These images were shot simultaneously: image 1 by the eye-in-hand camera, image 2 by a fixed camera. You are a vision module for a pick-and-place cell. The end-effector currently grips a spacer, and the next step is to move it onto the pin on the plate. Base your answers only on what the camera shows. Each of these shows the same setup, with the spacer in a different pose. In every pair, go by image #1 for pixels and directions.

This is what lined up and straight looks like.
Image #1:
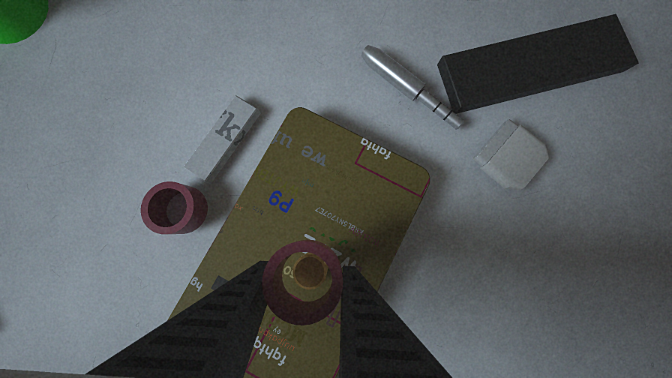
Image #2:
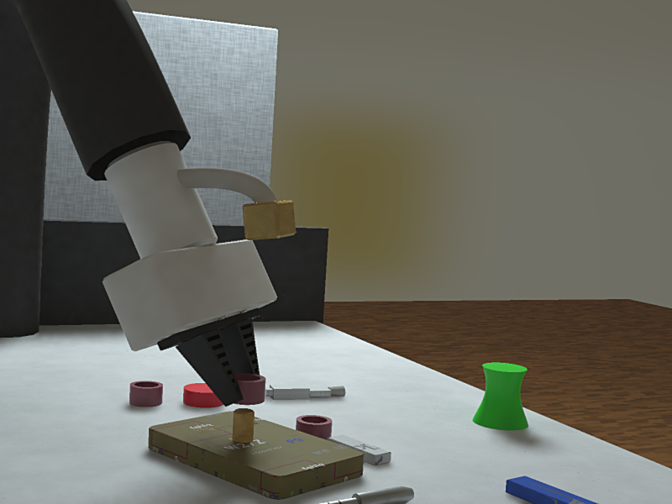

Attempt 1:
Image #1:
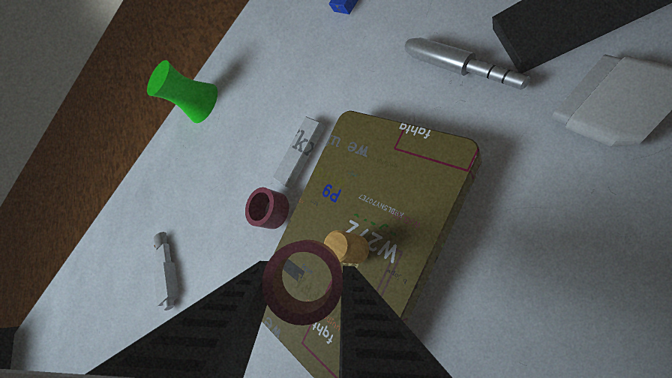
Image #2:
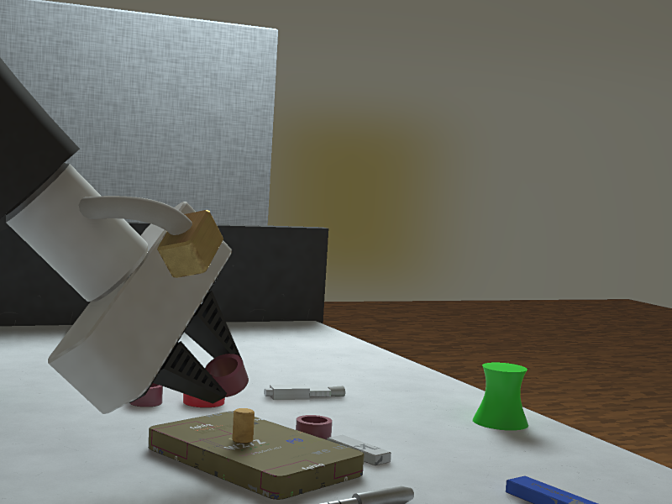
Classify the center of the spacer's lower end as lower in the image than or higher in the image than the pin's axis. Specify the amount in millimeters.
lower, 12.3 mm
